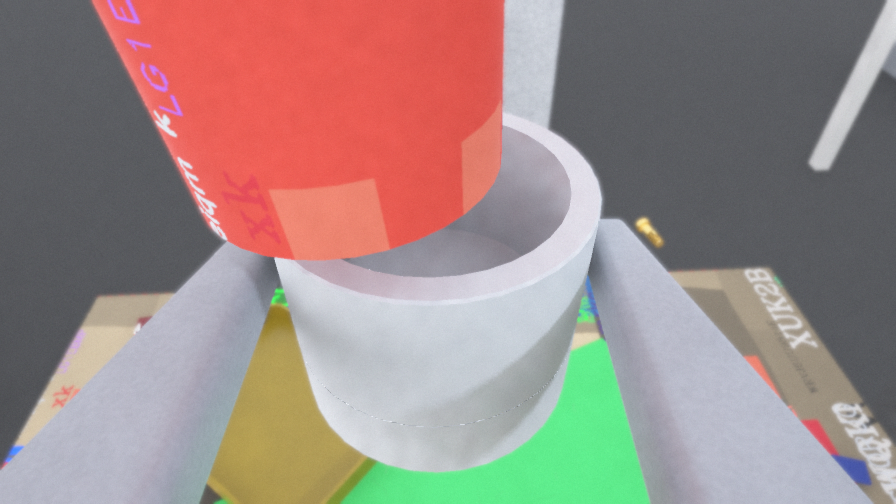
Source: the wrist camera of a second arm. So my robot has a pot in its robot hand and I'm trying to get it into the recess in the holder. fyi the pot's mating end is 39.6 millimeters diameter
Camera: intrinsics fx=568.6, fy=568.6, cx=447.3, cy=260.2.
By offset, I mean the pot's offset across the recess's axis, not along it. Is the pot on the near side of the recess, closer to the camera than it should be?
Yes
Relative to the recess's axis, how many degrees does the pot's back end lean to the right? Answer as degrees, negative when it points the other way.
-4
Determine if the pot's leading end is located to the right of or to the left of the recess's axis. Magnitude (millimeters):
left, 11.1 mm
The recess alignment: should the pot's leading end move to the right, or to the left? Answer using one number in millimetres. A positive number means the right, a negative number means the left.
+11.1
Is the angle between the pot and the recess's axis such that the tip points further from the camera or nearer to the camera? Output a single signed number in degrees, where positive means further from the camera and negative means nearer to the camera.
-2
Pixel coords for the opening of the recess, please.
[432, 181]
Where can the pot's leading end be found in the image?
[352, 161]
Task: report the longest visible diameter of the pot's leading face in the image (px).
305 px
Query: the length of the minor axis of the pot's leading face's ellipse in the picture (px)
158 px
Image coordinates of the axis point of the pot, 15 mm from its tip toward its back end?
[326, 49]
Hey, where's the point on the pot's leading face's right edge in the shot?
[498, 141]
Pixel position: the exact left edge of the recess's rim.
[293, 191]
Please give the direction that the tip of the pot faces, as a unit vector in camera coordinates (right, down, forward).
[0.08, 0.75, 0.66]
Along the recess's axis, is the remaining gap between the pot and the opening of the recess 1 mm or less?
no
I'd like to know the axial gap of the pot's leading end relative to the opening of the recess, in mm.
9.2 mm
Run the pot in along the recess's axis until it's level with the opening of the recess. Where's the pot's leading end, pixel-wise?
[360, 216]
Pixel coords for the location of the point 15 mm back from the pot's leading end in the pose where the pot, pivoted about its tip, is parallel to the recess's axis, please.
[336, 50]
